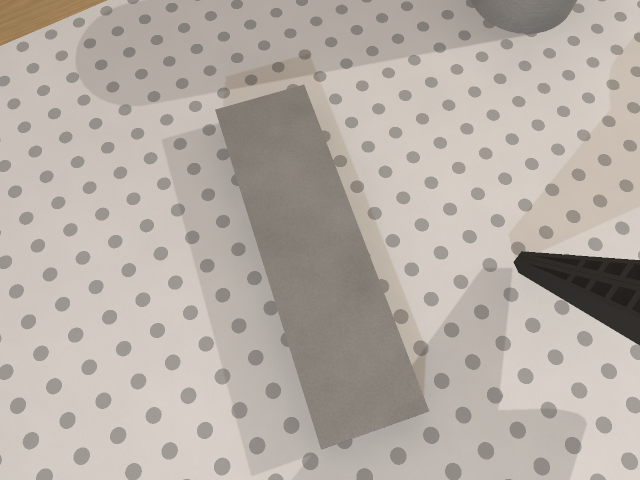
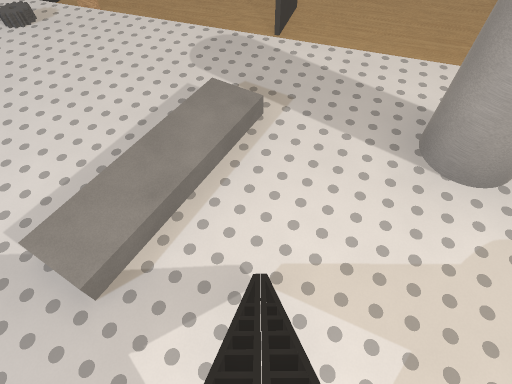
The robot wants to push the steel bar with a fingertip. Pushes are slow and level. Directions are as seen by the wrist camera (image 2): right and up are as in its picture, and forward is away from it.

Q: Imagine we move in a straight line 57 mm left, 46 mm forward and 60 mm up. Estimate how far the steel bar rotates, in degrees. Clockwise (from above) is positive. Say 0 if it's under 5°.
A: 0

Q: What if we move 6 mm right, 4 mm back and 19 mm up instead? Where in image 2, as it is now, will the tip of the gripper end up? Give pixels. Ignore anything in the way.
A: (274, 240)

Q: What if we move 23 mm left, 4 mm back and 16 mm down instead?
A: (208, 319)

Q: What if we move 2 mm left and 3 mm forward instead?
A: (256, 279)
